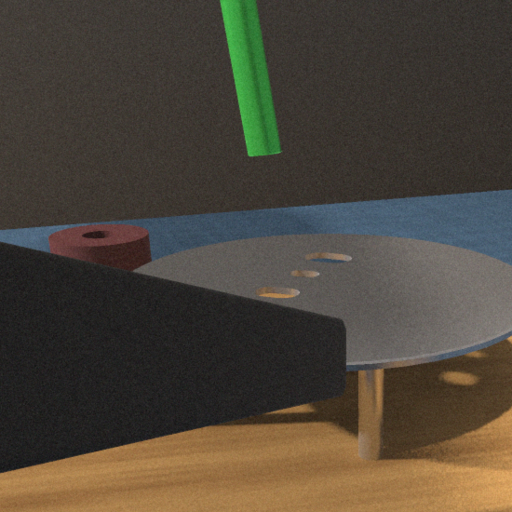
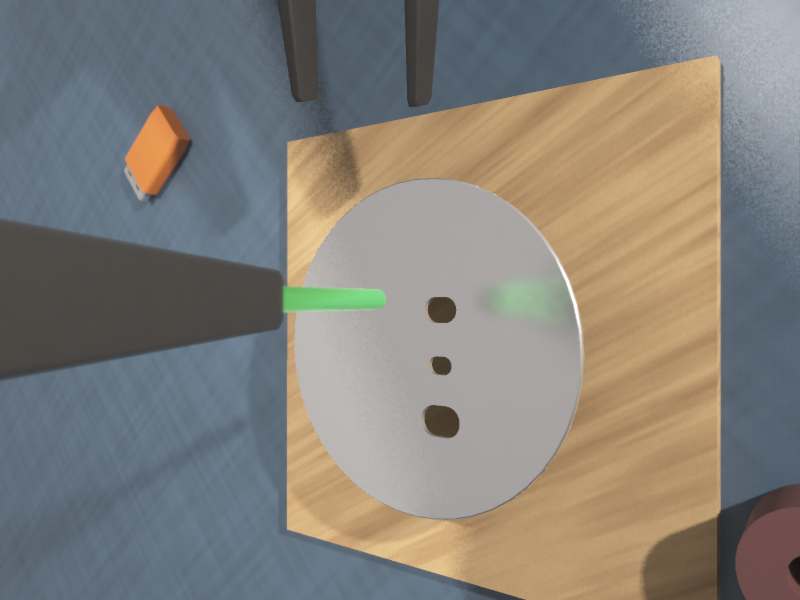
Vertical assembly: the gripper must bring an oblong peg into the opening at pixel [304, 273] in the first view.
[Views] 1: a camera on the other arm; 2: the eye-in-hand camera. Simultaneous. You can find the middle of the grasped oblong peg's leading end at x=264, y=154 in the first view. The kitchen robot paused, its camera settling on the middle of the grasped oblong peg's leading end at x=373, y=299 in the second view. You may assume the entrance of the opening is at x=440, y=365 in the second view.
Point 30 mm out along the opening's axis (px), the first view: x=300, y=148
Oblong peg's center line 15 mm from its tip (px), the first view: x=251, y=78
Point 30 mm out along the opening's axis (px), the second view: x=376, y=376
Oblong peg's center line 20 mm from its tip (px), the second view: x=327, y=299
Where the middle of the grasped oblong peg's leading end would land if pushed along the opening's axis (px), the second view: x=439, y=299
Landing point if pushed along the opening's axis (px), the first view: x=271, y=296

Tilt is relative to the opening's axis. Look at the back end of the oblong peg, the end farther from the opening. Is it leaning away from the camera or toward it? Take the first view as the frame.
Away

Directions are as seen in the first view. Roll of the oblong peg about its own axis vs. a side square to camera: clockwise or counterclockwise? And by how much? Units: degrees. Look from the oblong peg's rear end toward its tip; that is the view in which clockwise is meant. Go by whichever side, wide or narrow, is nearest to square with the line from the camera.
27° clockwise

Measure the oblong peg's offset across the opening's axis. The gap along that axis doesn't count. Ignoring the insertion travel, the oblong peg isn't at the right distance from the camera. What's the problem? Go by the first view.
It's too close to the camera.

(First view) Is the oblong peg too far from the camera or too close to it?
Too close to the camera, by 17.1 mm.

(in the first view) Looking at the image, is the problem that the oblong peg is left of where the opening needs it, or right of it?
It's left of it.

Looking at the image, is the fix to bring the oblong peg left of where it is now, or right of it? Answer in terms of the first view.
The fix is to bring it right.

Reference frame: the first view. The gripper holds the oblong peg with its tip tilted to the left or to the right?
The tip is tilted to the right.

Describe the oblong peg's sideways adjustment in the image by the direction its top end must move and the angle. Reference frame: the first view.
Right, 7°

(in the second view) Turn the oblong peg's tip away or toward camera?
toward
